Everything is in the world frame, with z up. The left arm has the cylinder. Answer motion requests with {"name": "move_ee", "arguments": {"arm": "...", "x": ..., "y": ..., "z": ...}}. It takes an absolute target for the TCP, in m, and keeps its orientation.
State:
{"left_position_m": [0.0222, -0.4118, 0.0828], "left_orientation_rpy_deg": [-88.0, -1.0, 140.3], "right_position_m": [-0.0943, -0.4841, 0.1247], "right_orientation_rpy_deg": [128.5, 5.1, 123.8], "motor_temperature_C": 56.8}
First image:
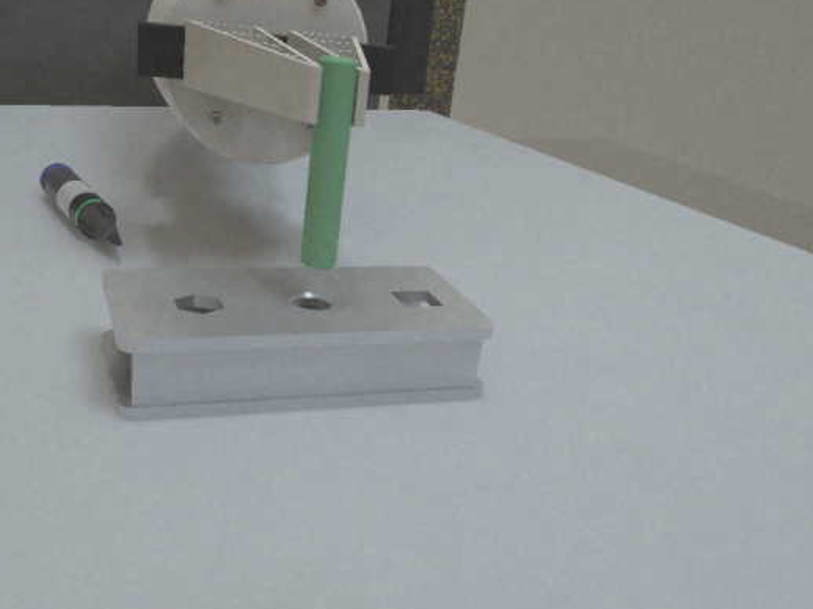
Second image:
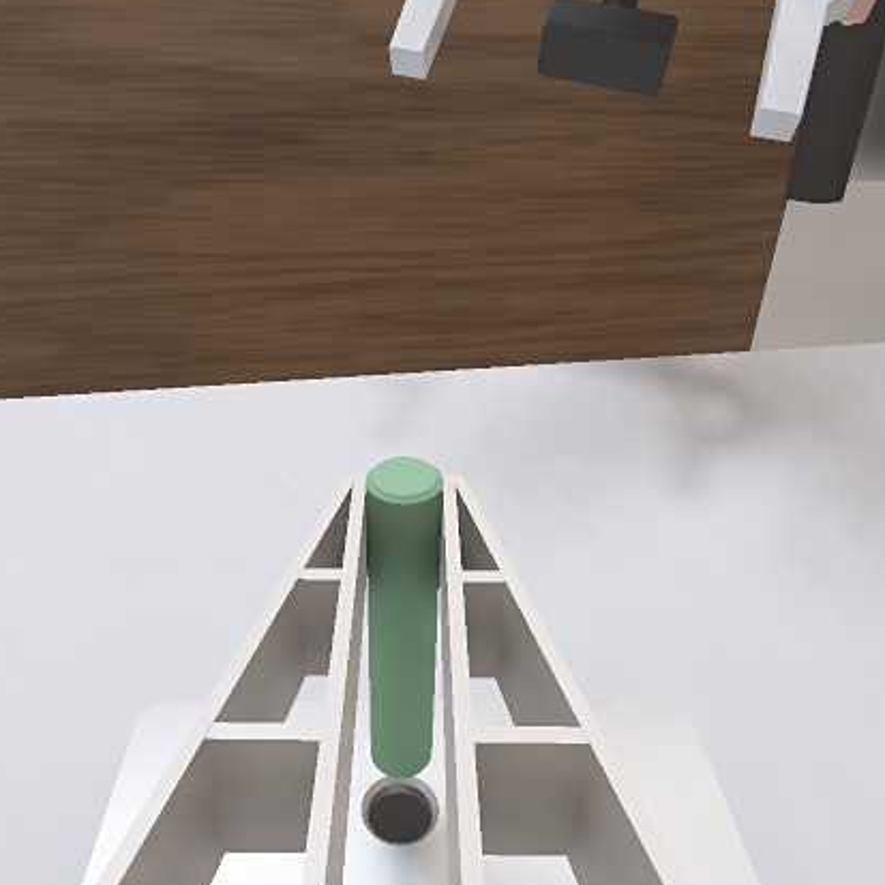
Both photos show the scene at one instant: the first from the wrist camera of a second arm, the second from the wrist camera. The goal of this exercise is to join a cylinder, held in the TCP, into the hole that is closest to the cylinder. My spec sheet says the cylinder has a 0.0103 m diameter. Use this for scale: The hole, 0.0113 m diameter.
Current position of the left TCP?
[0.0222, -0.4118, 0.0828]

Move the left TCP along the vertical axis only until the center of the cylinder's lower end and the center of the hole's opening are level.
{"name": "move_ee", "arguments": {"arm": "left", "x": 0.0222, "y": -0.4118, "z": 0.0710}}
